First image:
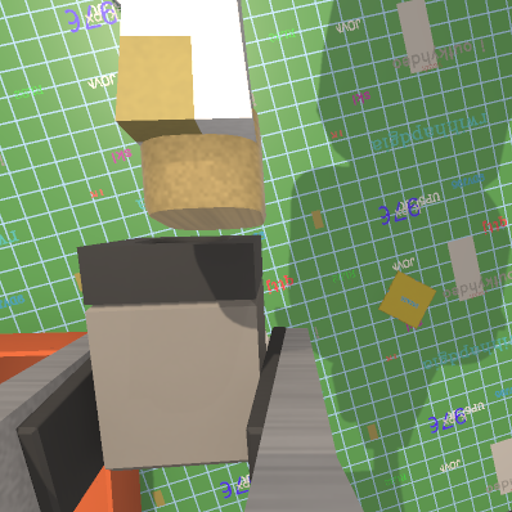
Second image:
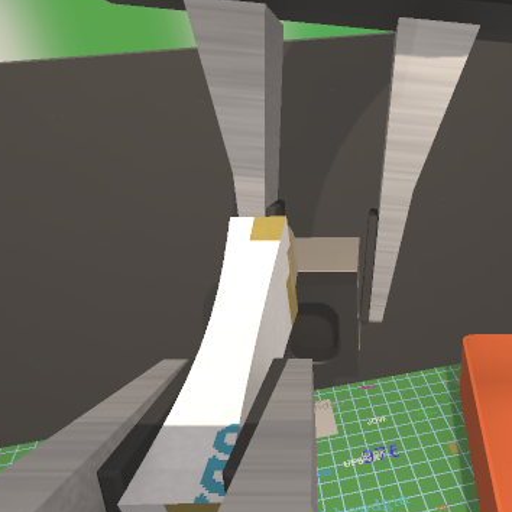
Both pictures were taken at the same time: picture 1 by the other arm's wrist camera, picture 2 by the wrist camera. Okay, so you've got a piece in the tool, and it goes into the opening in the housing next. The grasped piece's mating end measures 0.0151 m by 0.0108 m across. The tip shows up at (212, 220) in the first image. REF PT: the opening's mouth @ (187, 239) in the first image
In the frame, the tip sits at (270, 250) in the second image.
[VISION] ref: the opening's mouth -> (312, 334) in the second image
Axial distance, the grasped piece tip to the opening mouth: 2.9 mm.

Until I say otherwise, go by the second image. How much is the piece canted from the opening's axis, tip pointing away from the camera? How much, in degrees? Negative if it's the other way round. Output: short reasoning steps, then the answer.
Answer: If it were straight, the piece would be seen about 25° from end-on
It's seen about 33° from end-on
Its tail end leans 33 - 25 = 8° farther from the camera, so its tip points closer to the camera
Final answer: -8
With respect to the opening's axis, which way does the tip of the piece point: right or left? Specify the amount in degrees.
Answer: left, 4°
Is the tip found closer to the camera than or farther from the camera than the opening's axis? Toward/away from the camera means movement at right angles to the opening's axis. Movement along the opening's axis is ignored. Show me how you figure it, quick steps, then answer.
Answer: The second image: tip at (270, 250), opening at (312, 334)
The first image: tip at (212, 220), opening at (187, 239)
Let g be the gap along the axis, d the offset away from the second image's camera, and s the offset to the right in the second image
s ≈ -13.9 mm
In the second image it looks -15.3 mm out along the axis: 0.53 g + 0.84 d + 0.09 s = -15.3
In the first image it looks 1.9 mm out along the axis: 1.0 g + 0.04 d + 0.02 s = 1.9
Solving: g = 2.9 mm, d = -18.6 mm
Final answer: closer
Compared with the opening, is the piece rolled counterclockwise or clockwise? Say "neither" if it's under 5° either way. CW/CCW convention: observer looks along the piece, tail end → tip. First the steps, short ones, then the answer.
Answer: Across its tip, its midline runs from (245, 251) to (295, 250)
Matched to the opening, that would run from (245, 251) to (295, 250)
So it's rolled about 0°
Final answer: neither
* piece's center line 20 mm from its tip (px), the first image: (198, 18)
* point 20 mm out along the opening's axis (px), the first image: (175, 96)
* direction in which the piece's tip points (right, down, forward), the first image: [0.06, 1.00, 0.05]
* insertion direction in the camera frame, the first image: [0.02, 0.98, 0.20]
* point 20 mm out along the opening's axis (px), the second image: (302, 386)
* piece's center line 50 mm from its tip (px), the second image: (222, 449)
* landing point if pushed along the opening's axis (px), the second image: (272, 245)
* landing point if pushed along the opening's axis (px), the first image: (214, 249)
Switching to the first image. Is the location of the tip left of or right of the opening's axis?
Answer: right
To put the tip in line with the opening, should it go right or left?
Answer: left
